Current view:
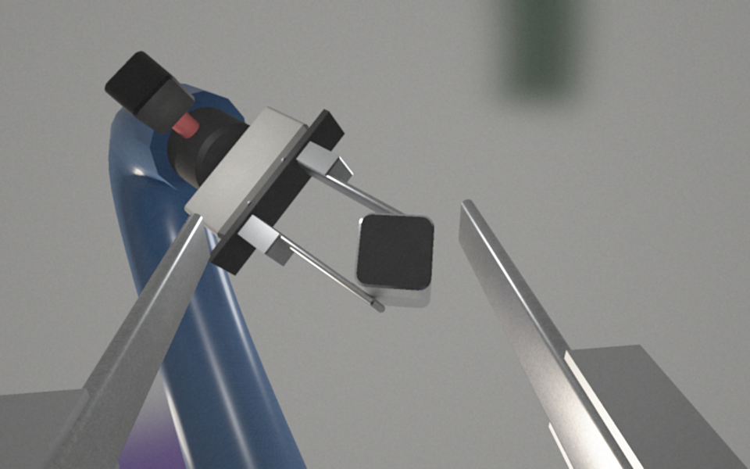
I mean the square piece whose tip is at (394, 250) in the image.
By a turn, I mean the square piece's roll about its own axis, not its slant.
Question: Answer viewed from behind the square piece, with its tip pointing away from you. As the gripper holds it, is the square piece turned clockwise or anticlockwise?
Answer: Clockwise
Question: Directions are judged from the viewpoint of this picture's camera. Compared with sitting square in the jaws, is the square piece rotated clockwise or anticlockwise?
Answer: Anticlockwise
